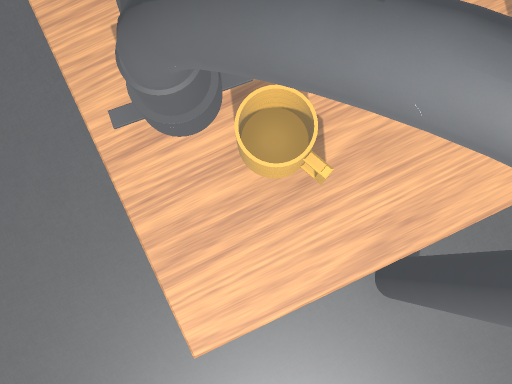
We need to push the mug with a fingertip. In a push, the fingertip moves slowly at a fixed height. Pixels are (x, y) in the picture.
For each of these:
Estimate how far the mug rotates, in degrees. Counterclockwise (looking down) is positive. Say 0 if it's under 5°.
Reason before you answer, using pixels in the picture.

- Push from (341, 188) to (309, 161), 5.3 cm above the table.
Center of mass: (280, 139)
The line of the push goes through the center of mass.
That leaves almost no lever to turn it.
Answer: 0
